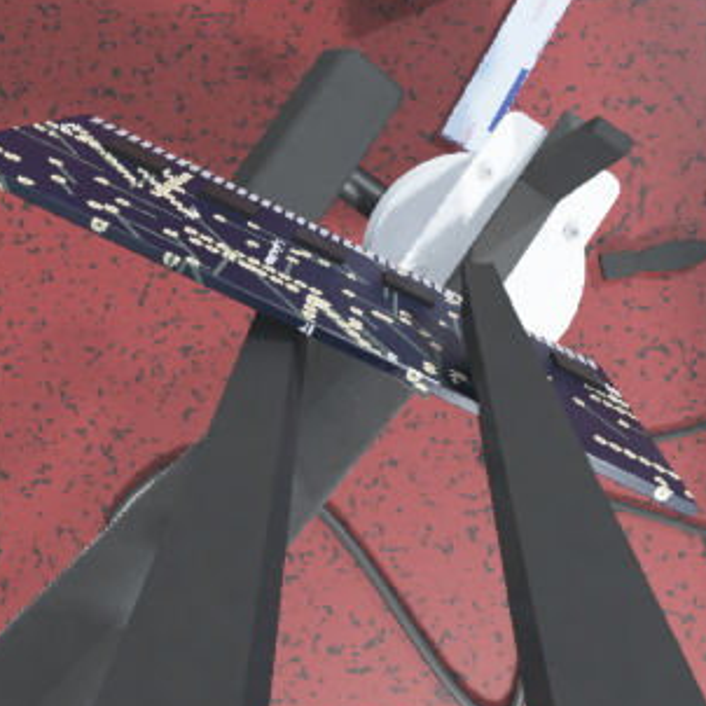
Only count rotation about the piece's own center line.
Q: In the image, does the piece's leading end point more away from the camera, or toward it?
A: away
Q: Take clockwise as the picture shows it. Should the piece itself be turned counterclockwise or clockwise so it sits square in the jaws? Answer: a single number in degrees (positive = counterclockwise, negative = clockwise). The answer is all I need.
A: 29
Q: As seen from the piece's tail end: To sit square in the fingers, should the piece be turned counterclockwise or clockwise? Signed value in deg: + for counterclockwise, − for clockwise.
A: 29
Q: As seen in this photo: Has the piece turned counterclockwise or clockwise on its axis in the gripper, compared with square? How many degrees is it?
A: clockwise, 29 deg
